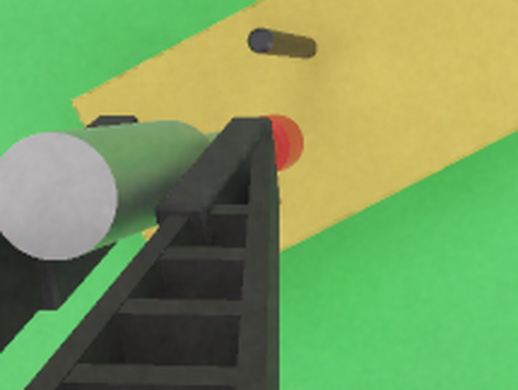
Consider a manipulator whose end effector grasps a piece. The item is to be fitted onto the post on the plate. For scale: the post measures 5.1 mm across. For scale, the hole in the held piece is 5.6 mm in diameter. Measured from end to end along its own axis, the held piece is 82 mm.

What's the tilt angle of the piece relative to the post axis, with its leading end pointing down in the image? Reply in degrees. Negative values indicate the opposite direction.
0.0
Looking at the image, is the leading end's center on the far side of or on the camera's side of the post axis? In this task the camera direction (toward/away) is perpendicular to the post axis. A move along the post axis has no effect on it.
Camera's side
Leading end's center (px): (276, 142)
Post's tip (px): (259, 40)
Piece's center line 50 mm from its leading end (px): (175, 166)
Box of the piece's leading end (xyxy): [248, 114, 304, 170]
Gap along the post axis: 0 mm
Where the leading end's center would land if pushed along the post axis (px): (276, 142)
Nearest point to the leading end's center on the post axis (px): (258, 40)
